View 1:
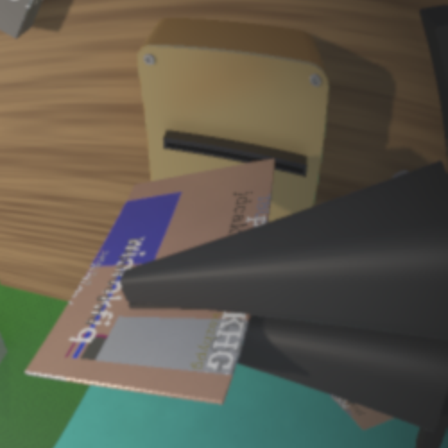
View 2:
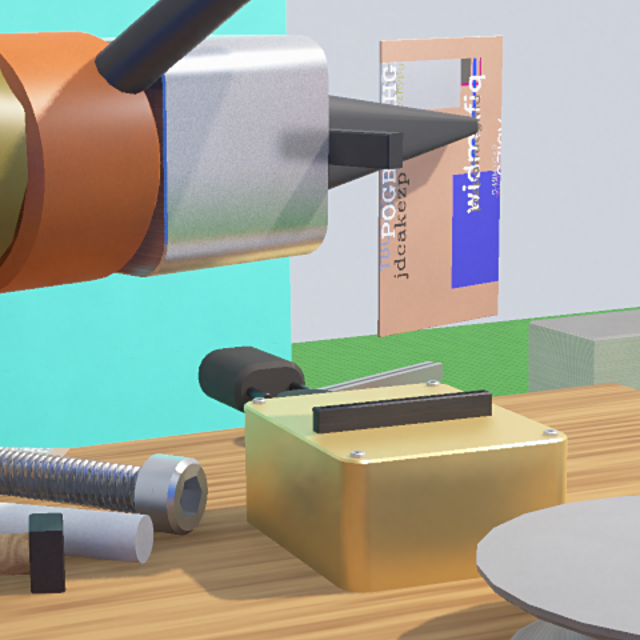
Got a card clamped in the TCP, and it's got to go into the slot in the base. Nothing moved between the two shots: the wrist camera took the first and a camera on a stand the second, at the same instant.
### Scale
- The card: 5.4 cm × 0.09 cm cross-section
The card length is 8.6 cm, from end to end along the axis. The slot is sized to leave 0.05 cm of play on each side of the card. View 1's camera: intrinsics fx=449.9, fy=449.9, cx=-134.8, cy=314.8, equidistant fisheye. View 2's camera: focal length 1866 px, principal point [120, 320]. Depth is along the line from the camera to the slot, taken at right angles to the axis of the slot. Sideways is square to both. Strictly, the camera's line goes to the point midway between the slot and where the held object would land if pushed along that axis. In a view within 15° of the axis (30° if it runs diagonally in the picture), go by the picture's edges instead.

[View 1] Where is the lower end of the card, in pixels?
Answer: [200, 172]
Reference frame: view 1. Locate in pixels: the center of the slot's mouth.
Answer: [234, 156]
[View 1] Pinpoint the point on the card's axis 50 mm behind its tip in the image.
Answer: [163, 275]
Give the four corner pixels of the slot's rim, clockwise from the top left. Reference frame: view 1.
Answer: [167, 142], [302, 168], [301, 173], [167, 146]
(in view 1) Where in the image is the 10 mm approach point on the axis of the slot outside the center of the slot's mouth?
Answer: [231, 170]
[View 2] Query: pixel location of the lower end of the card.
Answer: [439, 325]
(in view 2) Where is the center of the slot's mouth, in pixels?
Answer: [403, 399]
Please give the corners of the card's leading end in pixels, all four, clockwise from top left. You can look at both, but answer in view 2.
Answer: [380, 336], [492, 315], [495, 315], [383, 336]
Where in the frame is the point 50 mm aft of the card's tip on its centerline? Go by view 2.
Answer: [441, 160]
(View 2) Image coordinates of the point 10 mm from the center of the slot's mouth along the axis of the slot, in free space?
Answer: [402, 367]
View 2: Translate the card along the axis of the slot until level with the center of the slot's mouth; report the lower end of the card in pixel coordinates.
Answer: [439, 399]
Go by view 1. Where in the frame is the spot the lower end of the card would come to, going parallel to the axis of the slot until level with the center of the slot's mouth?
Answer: [209, 139]
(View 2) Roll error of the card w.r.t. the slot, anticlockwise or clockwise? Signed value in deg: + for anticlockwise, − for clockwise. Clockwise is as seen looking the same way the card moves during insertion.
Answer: 23
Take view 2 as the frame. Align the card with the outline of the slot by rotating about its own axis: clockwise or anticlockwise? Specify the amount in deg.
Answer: Clockwise, 23°
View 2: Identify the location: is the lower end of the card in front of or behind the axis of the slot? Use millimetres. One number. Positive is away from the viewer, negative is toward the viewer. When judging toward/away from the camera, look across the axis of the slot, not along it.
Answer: -0.1
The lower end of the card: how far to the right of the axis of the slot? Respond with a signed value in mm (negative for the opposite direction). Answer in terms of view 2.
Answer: 11.0
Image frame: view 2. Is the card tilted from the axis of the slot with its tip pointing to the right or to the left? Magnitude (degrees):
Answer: Left, 1°
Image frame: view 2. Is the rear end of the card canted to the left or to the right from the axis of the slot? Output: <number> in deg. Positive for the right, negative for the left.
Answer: 1
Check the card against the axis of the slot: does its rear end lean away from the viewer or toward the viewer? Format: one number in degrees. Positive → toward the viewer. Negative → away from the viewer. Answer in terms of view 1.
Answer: 0
